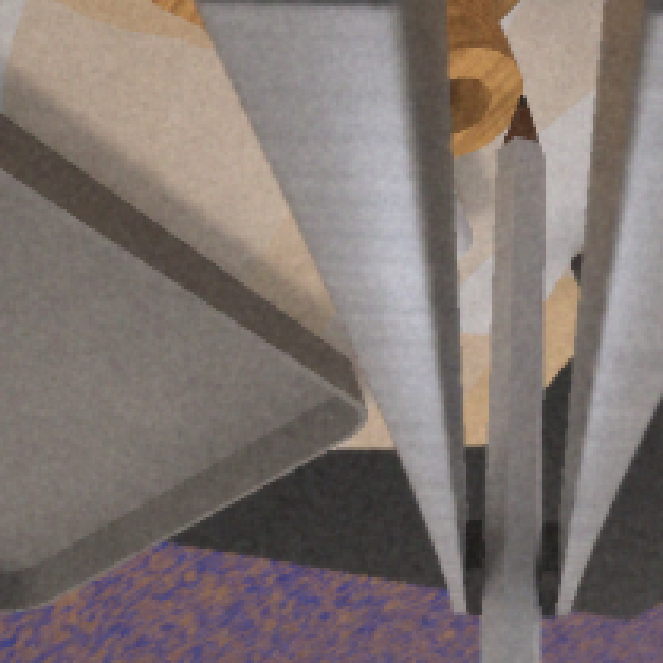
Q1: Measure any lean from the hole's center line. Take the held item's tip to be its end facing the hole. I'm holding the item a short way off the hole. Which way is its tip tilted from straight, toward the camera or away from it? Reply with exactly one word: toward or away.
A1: away

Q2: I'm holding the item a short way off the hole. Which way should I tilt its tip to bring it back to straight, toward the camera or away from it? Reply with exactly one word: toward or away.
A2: toward

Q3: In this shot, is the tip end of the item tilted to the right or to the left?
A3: It's tilted to the right.

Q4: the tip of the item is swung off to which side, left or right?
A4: right

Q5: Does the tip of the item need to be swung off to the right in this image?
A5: No.

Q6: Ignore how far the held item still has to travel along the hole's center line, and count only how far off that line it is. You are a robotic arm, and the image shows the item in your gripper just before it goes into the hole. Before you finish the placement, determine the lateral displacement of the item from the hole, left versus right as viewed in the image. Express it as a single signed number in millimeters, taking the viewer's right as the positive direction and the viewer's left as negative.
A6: +12 mm

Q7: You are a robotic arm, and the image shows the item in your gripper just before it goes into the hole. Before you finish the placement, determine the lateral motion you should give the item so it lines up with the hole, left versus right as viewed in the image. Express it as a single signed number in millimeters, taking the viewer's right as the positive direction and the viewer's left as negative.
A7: -12 mm

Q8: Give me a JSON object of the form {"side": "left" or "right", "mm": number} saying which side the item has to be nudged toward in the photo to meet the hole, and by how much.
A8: {"side": "left", "mm": 12}

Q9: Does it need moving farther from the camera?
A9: No.

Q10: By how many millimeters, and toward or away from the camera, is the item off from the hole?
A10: 5 mm away from the camera.
